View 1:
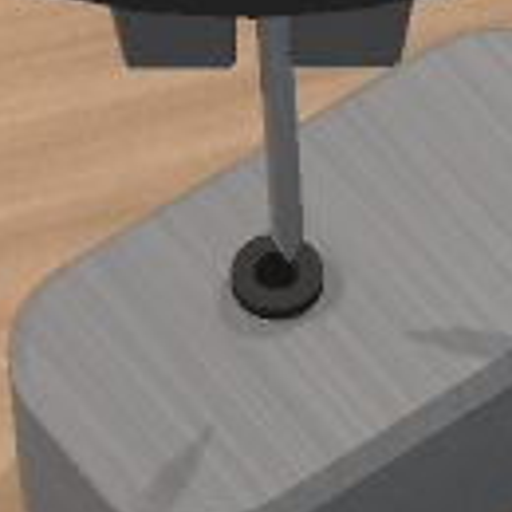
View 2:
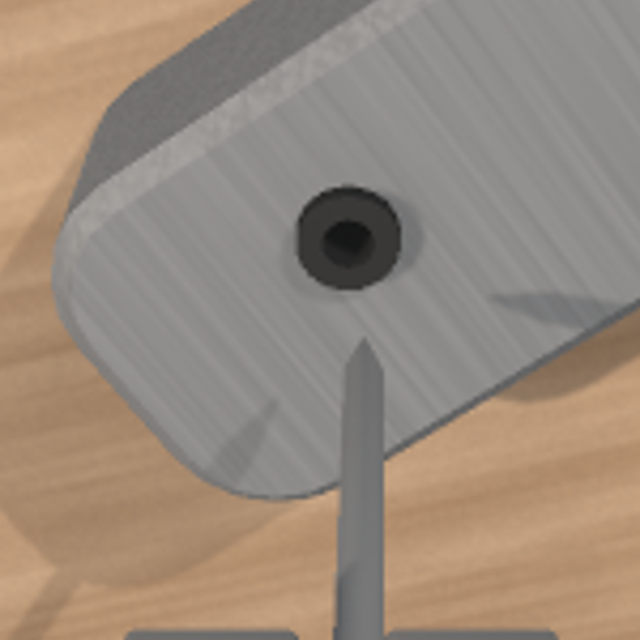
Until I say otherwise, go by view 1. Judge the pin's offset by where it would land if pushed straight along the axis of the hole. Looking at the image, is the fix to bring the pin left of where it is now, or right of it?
The fix is to bring it left.

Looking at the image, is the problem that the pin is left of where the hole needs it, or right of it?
It's right of it.

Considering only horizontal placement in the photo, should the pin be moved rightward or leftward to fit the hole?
It should be moved leftward.

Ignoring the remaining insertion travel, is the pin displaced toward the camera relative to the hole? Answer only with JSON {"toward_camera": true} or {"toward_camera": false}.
{"toward_camera": true}

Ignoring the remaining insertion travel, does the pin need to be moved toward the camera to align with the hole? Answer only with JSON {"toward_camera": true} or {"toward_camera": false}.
{"toward_camera": false}

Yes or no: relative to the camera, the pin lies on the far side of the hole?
No
